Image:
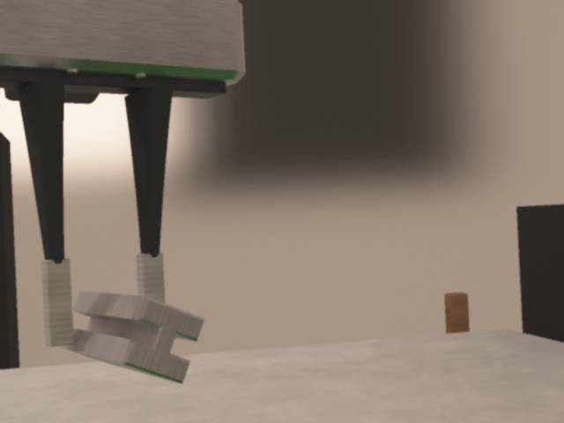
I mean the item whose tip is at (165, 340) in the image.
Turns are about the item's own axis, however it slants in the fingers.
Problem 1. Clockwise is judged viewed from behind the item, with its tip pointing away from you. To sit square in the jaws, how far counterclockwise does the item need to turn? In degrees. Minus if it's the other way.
-25

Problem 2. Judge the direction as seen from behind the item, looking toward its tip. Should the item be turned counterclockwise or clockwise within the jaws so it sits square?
clockwise

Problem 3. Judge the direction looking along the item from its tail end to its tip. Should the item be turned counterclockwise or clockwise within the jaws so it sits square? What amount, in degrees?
clockwise, 25 degrees
